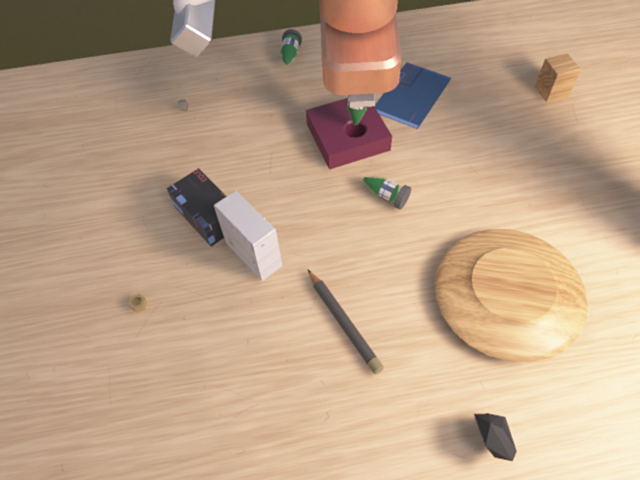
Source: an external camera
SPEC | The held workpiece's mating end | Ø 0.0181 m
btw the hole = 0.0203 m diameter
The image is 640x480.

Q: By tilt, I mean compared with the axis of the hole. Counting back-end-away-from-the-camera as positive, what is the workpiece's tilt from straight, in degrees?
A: 12 degrees
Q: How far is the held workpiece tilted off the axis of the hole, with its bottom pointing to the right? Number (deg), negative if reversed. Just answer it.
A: -3
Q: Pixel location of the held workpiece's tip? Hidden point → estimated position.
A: (355, 123)
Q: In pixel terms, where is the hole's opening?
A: (355, 128)
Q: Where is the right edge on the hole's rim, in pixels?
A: (365, 128)
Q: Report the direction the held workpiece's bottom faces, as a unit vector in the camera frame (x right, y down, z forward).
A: [-0.03, 0.70, 0.72]
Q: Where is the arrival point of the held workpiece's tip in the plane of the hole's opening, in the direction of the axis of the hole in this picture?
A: (355, 129)
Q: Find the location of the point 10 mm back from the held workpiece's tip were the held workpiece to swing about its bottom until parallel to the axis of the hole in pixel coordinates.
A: (355, 116)
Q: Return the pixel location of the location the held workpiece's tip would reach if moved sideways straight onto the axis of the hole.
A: (355, 123)
